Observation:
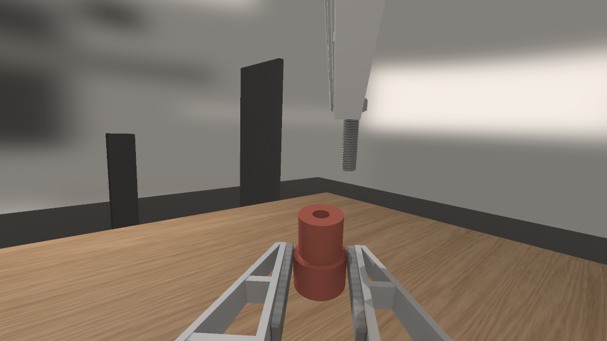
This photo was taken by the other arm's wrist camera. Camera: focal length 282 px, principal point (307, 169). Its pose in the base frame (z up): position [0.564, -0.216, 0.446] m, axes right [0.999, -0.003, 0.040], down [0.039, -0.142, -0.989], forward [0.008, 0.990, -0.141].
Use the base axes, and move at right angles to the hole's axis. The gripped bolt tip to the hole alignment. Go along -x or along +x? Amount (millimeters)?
7.0 mm -x
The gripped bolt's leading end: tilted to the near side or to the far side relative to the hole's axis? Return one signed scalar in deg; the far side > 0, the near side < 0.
3.7
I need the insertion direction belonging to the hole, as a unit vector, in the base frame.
[0.03, 0.20, -0.98]
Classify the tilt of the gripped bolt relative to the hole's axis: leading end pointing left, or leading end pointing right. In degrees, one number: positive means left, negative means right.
0.0
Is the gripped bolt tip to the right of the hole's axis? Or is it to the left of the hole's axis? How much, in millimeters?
7.0 mm right
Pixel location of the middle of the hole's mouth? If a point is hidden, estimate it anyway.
(321, 214)
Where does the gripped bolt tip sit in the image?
(348, 169)
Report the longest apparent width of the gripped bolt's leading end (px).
15
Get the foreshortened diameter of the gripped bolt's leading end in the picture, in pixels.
6
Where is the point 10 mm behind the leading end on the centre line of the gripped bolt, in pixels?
(350, 132)
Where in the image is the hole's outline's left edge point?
(312, 213)
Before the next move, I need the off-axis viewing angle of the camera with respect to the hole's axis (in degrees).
61.7
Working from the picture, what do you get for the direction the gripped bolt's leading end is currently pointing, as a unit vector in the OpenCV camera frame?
[0.00, 0.92, 0.39]
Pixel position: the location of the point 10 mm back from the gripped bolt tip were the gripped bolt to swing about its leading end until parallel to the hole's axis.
(350, 132)
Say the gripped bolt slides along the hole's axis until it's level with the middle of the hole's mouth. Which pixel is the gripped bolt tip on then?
(345, 214)
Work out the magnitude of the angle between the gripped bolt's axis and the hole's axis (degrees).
3.7
